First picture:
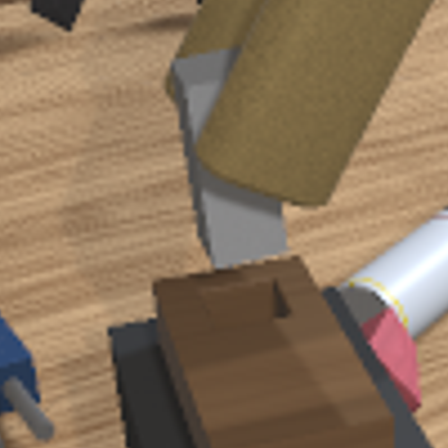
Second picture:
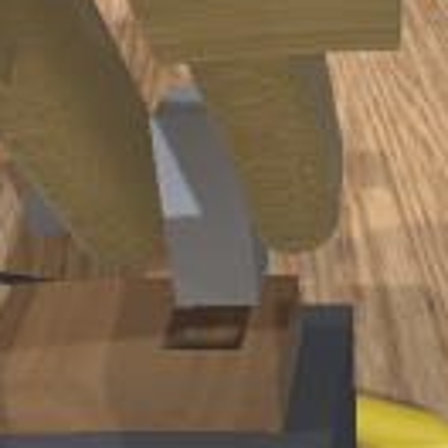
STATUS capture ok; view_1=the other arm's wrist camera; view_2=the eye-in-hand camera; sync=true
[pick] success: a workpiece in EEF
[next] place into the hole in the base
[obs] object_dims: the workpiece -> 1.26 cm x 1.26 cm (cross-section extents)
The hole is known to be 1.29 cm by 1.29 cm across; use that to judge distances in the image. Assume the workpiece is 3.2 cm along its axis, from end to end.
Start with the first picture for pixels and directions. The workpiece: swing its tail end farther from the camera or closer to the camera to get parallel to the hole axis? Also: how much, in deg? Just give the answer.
1° farther
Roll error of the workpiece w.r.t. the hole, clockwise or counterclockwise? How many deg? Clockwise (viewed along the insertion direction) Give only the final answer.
1° counterclockwise
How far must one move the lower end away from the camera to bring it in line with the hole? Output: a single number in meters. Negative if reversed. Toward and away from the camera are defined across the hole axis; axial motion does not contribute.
-0.0039
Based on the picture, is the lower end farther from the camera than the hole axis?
Yes
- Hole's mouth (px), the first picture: [245, 302]
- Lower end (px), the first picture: [242, 244]
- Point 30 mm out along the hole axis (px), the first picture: [230, 138]
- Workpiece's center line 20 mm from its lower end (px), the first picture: [225, 135]
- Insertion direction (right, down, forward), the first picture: [-0.01, 0.93, 0.37]
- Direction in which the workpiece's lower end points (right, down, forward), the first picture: [0.04, 0.92, 0.40]
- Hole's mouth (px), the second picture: [208, 323]
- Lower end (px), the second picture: [224, 283]
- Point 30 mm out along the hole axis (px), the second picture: [185, 167]
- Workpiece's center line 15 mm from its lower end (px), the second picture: [214, 201]
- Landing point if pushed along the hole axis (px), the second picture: [230, 327]
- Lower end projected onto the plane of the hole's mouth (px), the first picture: [246, 290]
